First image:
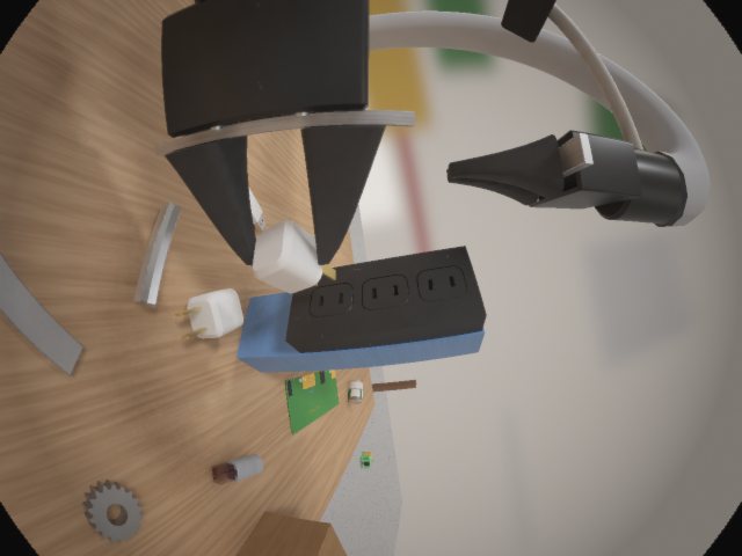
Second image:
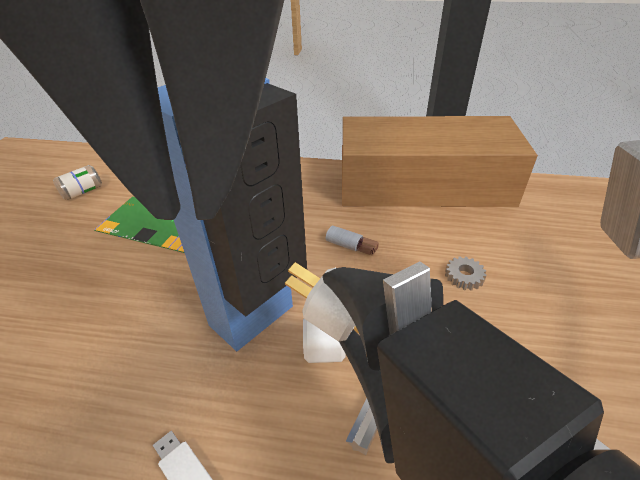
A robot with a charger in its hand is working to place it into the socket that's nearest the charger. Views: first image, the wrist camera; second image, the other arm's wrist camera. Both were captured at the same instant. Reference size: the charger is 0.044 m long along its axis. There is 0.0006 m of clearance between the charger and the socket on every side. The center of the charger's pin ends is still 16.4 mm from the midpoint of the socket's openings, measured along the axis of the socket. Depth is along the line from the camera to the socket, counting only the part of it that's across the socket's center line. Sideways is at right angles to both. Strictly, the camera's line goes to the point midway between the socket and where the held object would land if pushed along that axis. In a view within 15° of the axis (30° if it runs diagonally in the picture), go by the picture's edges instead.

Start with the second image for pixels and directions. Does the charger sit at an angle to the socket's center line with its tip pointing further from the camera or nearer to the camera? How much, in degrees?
Nearer, 20 degrees
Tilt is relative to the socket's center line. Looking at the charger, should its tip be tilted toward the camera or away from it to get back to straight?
away
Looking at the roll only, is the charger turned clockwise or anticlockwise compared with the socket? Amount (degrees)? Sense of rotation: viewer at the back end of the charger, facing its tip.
0 degrees
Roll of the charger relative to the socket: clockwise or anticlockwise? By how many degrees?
0 degrees
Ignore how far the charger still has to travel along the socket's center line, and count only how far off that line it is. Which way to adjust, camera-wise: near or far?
Far.
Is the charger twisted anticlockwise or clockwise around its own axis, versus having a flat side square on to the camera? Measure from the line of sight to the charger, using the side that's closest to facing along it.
Clockwise
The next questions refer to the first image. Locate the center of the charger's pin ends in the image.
(325, 279)
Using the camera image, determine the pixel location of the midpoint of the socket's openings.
(330, 299)
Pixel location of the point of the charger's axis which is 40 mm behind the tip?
(274, 249)
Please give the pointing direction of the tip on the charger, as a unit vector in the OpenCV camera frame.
[0.48, 0.34, 0.81]
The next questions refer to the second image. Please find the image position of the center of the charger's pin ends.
(289, 273)
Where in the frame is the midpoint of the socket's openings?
(273, 259)
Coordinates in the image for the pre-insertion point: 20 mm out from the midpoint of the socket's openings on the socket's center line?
(298, 276)
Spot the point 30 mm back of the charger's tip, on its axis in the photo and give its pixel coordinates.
(336, 303)
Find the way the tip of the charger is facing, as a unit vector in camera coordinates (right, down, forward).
[-0.83, -0.52, 0.20]
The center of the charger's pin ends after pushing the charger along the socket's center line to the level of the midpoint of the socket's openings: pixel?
(269, 258)
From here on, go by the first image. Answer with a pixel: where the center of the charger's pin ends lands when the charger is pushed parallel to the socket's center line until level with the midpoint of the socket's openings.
(335, 294)
